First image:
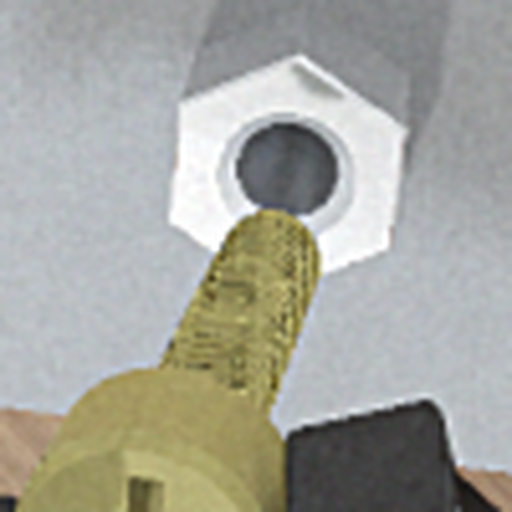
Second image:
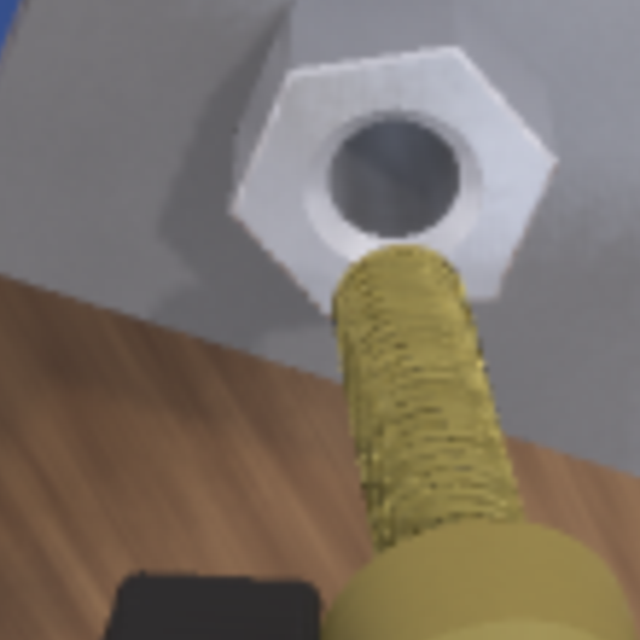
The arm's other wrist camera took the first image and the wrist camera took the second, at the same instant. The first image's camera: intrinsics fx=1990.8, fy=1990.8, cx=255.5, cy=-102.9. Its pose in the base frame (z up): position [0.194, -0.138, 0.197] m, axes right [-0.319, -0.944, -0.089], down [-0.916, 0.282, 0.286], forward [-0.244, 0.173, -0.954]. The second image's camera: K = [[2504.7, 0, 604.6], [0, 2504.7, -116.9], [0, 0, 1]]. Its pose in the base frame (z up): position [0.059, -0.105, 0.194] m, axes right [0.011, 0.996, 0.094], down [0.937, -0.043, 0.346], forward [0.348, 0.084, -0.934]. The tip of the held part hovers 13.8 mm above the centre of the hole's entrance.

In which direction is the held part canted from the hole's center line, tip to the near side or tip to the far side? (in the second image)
Near side
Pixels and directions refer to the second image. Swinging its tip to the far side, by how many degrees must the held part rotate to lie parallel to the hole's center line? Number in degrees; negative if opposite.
3
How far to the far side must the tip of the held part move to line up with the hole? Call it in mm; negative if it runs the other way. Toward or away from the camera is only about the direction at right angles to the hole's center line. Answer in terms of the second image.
0.0
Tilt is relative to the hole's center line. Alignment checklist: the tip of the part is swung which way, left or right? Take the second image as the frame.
left
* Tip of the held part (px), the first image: x=272, y=256
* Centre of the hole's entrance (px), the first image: x=286, y=178
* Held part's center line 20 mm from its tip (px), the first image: x=213, y=390
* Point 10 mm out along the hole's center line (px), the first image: x=276, y=233
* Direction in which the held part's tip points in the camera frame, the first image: [0.20, -0.26, 0.94]
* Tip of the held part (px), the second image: x=398, y=298
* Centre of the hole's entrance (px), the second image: x=394, y=190
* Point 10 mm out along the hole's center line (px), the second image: x=397, y=267
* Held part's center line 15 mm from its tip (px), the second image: x=430, y=451
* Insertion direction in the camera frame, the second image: [-0.09, -0.35, 0.93]
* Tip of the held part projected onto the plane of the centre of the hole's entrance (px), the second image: x=394, y=190
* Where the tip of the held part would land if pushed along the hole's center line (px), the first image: x=286, y=178
